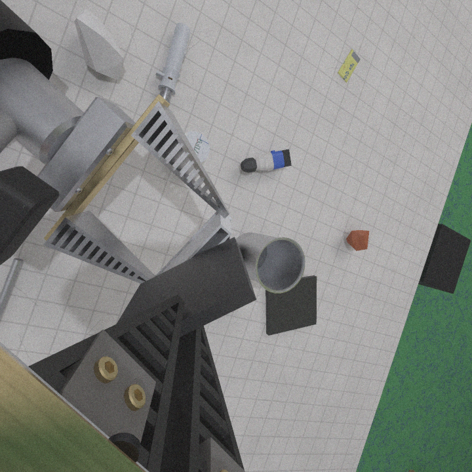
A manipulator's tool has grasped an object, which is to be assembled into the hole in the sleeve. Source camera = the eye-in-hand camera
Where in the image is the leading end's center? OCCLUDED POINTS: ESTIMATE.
(189, 264)
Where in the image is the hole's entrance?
(189, 267)
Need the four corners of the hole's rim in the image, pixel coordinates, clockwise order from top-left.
(221, 227), (228, 234), (159, 303), (152, 298)
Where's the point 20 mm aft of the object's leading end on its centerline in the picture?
(186, 276)
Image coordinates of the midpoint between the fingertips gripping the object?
(176, 319)
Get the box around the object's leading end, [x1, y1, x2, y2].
[140, 236, 238, 291]
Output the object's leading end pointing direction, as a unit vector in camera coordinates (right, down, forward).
[-0.08, -0.25, 0.97]
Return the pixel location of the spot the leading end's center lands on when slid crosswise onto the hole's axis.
(188, 268)
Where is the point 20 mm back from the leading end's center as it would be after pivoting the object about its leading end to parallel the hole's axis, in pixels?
(186, 279)
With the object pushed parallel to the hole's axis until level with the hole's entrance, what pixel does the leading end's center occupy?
(189, 262)
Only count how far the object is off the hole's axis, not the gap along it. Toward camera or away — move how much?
3.1 mm away from the camera.
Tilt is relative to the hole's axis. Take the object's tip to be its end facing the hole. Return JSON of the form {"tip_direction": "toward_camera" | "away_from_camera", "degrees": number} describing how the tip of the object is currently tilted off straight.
{"tip_direction": "away_from_camera", "degrees": 6}
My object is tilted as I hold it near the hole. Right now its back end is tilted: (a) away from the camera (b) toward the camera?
b
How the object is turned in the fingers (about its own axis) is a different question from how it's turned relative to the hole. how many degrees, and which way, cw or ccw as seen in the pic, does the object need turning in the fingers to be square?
9° ccw
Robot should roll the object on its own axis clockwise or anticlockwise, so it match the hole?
anticlockwise
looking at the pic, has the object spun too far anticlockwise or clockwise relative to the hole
clockwise
